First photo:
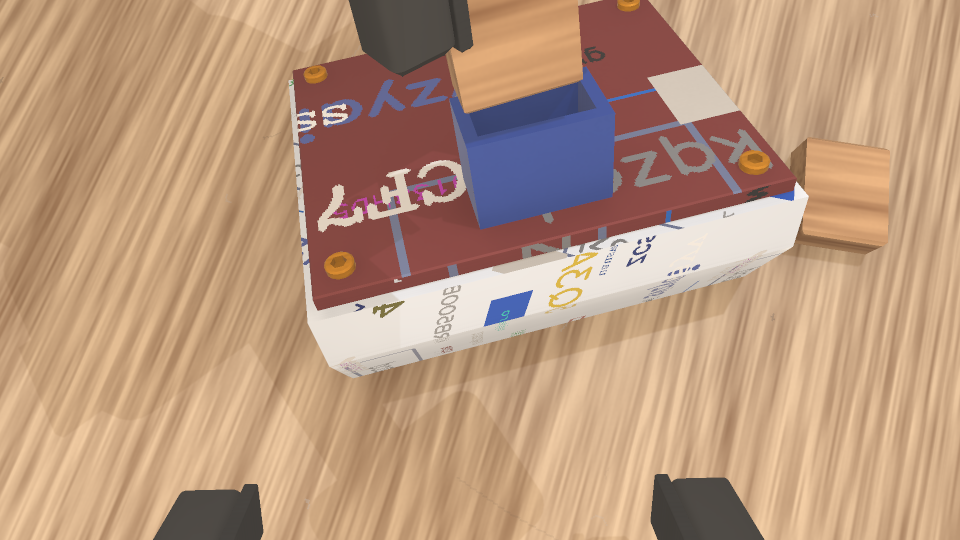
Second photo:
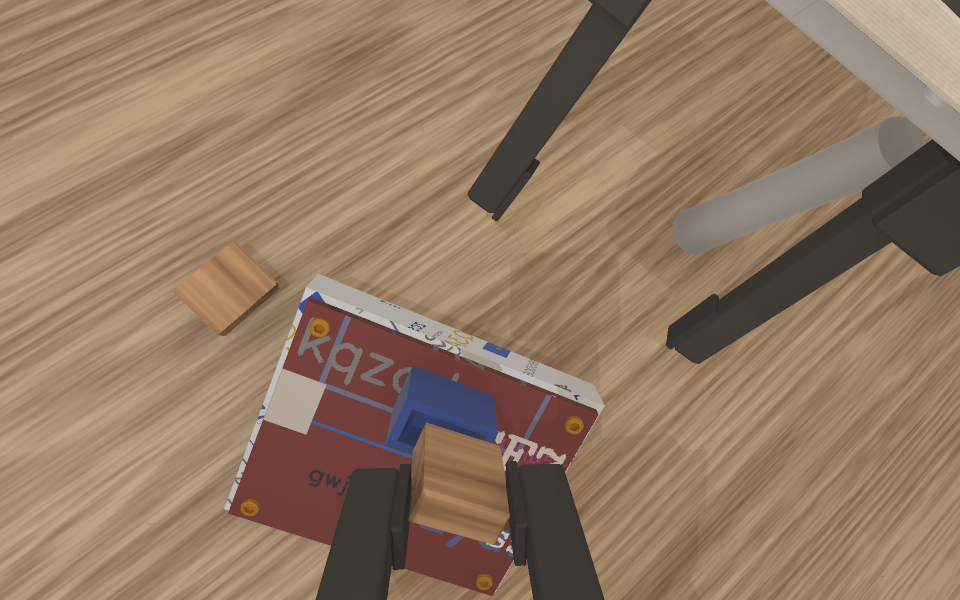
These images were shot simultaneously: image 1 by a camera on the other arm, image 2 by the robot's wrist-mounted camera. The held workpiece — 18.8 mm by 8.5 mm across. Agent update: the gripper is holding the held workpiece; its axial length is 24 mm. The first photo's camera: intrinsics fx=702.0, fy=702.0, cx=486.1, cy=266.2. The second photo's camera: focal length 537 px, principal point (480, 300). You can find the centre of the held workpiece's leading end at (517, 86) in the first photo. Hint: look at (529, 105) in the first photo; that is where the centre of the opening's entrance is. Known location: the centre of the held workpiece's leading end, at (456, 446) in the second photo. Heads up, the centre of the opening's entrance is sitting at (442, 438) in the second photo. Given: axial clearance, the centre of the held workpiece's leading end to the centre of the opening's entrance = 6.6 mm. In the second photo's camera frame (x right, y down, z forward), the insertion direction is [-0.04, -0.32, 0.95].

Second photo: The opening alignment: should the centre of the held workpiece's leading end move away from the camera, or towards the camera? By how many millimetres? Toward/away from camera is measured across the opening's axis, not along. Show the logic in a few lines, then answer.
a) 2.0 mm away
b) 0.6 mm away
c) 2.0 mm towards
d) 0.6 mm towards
The second photo: leading end at (456, 446), opening at (442, 438)
The first photo: leading end at (517, 86), opening at (529, 105)
Let g be the gap along the axis, d the offset away from the second photo's camera, and s the offset to the right in the second photo
s ≈ 3.6 mm
In the second photo it looks 1.8 mm out along the axis: 0.55 g + 0.84 d - 0.02 s = 1.8
In the first photo it looks 3.1 mm out along the axis: 0.81 g + 0.47 d - 0.34 s = 3.1
Solving: g = 6.5 mm, d = -2.0 mm
=> a
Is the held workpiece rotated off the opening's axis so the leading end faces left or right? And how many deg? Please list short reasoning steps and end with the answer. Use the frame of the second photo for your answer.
Leading end at (456, 446)
20 mm back along its center line: (459, 507)
If it were straight, that would be at (456, 503)
The difference has a component of 2.7 px right
At about 4.92 px/mm, that's 2.7 / 4.92 = 0.5 mm
Its back end leans asin(0.5 / 20) = 1° that way, so its leading end points left
=> 1° left
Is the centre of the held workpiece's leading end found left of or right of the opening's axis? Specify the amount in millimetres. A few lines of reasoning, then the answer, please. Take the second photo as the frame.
Leading end at (456, 446), opening at (442, 438)
Gap along the axis ≈ 6.6 mm
Pushed straight in, it lands at (456, 431)
Its miss has a component of 14.4 px right
Scale that way ≈ 4.0 px/mm
Offset = 14.4 / 4.0 = 3.6 mm
=> 3.6 mm right
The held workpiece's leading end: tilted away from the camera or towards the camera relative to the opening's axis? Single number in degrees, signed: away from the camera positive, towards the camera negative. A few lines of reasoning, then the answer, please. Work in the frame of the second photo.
If it were straight, the held workpiece would be seen about 34° from end-on
It's seen about 37° from end-on
Its back end leans 37 - 34 = 3° away from the camera, so its leading end points towards the camera
=> -3
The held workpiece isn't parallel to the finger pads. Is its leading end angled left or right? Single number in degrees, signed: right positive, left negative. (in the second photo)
-2
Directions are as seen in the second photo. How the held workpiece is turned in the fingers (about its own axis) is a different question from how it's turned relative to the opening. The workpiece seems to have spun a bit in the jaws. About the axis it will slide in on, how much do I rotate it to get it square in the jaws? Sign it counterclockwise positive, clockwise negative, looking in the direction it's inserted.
23°
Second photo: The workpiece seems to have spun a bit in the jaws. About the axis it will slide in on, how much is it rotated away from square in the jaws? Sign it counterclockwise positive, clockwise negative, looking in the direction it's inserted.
-23°
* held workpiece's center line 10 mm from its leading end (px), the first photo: (508, 27)
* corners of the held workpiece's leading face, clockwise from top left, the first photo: (458, 89), (562, 60), (577, 82), (469, 113)
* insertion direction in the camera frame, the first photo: [0.11, 0.66, 0.74]
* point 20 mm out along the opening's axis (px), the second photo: (439, 491)
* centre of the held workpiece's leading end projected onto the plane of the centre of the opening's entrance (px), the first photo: (520, 120)
